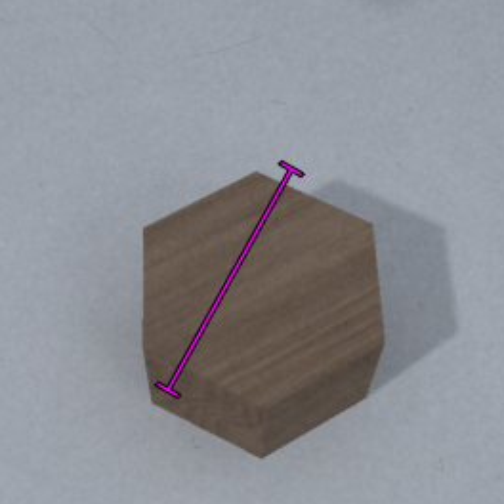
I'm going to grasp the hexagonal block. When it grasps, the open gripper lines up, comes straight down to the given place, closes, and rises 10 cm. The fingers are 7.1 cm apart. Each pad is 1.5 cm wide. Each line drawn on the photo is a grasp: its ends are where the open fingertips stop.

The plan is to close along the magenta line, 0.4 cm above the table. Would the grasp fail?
Yes
